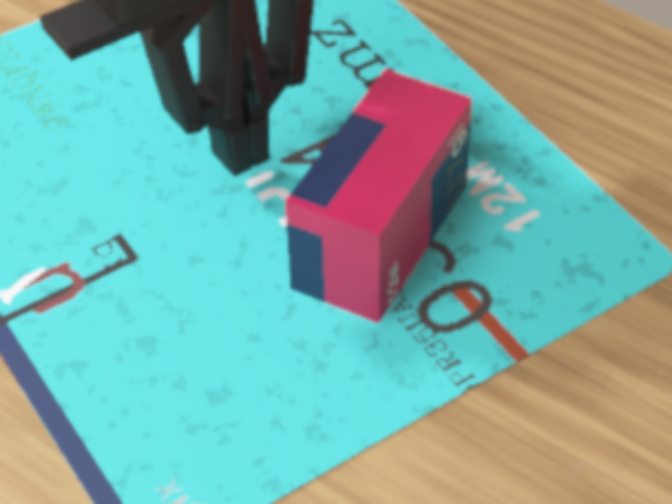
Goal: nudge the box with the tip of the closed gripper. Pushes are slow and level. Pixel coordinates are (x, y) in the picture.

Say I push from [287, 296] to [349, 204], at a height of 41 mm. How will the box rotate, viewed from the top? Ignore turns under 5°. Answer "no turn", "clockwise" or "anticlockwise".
no turn
